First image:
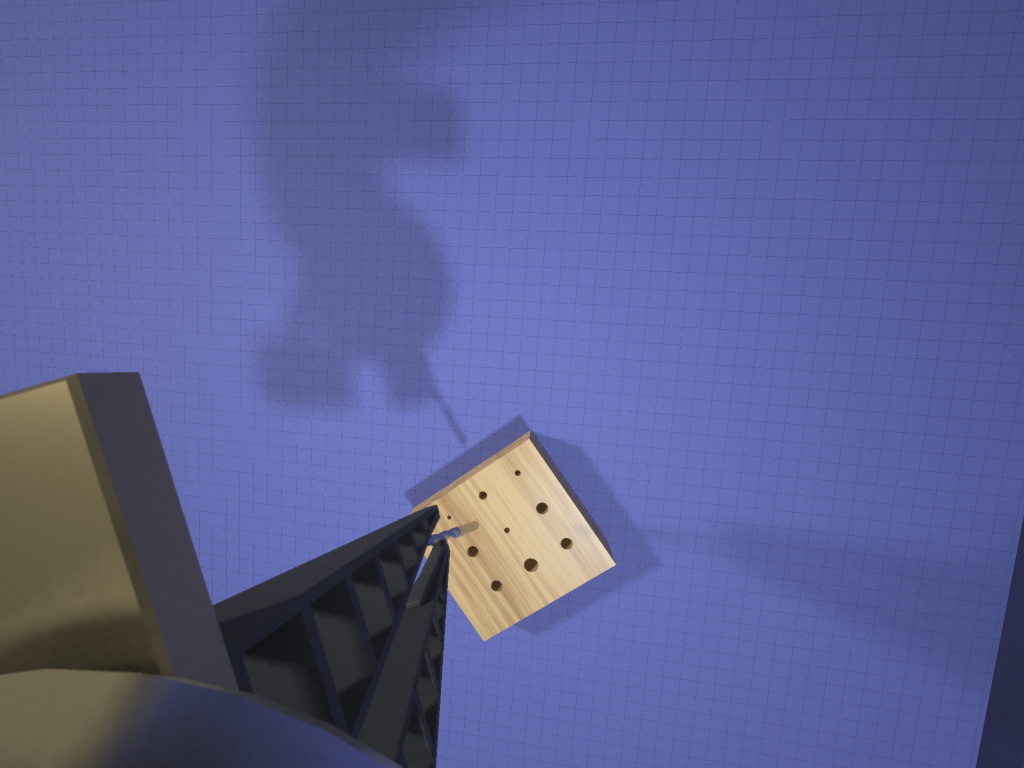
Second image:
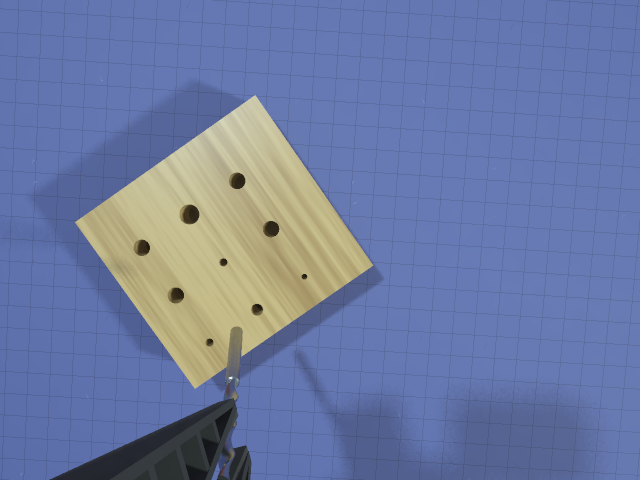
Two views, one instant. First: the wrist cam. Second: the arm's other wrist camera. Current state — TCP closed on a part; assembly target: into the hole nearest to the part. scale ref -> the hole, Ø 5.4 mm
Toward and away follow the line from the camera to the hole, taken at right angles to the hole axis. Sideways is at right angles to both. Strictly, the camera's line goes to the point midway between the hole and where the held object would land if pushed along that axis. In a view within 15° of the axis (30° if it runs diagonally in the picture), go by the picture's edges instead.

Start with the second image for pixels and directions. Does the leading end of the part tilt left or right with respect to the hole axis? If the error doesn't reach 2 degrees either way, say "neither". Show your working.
Leading end at (236, 331)
50 mm back along its center line: (228, 425)
If it were straight, that would be at (208, 372)
The difference has a component of 18.3 px right
At about 3.56 px/mm, that's 18.3 / 3.56 = 5.1 mm
Its back end leans asin(5.1 / 50) = 6° that way, so its leading end points left
Answer: Left

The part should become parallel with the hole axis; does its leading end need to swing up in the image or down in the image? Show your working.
Leading end at (236, 331)
50 mm back along its center line: (228, 425)
If it were straight, that would be at (208, 372)
The difference has a component of 56.8 px down in the image
At about 3.5 px/mm, that's 56.8 / 3.5 = 16.2 mm
Its back end leans asin(16.2 / 50) = 19° that way, so its leading end points up in the image
Answer: Down
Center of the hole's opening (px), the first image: (482, 495)
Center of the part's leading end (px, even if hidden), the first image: (475, 525)
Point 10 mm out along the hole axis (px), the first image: (480, 501)
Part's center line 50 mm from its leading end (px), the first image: (440, 538)
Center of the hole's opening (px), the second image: (256, 309)
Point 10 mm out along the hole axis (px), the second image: (254, 314)
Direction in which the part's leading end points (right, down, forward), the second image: [-0.11, -0.37, 0.92]
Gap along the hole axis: 42.2 mm
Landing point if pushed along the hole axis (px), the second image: (251, 310)
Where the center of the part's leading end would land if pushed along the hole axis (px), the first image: (487, 495)
